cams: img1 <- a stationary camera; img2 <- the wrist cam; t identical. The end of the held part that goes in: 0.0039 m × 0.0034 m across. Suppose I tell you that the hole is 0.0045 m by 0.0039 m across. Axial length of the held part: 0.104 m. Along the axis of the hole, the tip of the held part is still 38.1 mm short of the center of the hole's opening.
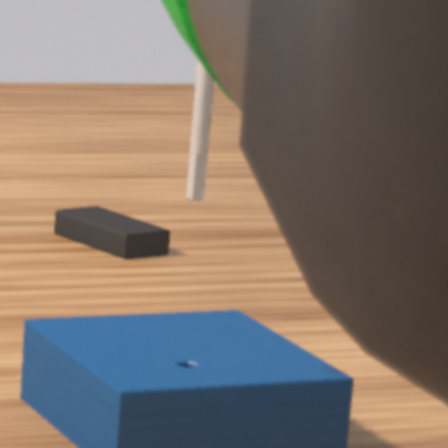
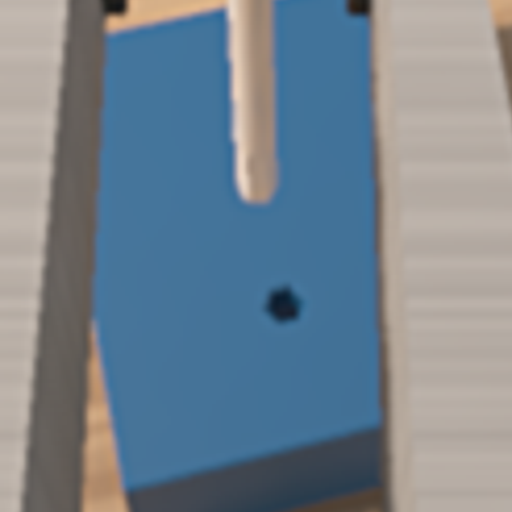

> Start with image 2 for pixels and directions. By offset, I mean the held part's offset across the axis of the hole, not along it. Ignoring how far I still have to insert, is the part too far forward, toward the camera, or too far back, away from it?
It's too far forward.
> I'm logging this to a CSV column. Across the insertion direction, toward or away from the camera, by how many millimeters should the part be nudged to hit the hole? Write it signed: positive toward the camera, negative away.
-4
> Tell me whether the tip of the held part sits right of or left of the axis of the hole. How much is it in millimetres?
left, 2 mm
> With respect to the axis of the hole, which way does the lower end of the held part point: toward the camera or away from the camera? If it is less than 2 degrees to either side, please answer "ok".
ok
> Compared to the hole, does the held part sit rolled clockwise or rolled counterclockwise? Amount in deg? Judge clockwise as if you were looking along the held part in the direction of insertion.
Unclear from this view: probably between 40 degrees clockwise and 9 degrees clockwise. I'd look again from closer, or from another side.
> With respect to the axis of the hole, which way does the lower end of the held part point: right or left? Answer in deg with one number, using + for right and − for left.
-1
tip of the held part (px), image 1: [195, 199]
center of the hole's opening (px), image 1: [187, 364]
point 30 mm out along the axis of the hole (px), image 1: [197, 231]
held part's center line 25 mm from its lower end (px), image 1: [205, 81]
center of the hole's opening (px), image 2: [285, 303]
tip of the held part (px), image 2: [257, 188]
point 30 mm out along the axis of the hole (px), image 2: [279, 185]
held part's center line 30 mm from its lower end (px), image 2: [251, 29]
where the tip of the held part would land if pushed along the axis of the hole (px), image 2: [268, 340]
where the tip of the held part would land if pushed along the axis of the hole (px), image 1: [181, 369]
